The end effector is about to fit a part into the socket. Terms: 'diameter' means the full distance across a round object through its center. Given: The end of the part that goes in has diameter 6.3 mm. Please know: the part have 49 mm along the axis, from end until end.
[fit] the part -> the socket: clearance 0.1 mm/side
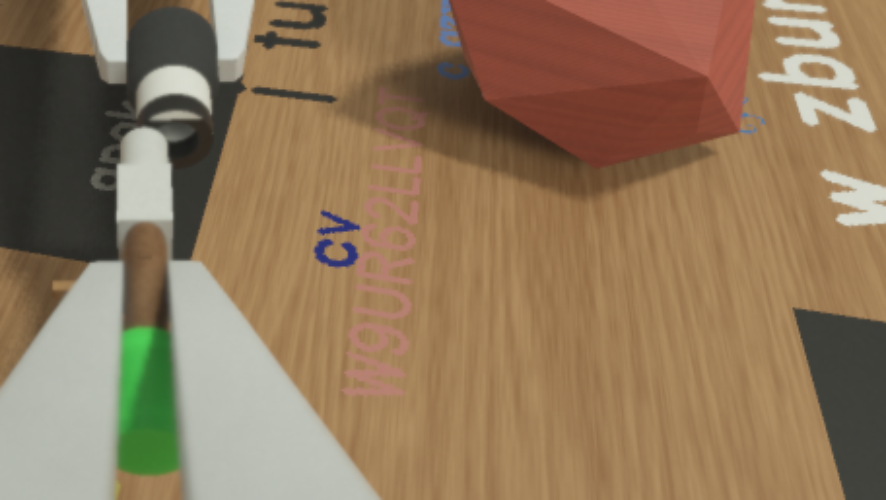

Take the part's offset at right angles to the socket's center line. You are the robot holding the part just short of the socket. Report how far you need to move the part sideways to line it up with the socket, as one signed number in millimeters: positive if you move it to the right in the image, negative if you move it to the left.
+4.3 mm
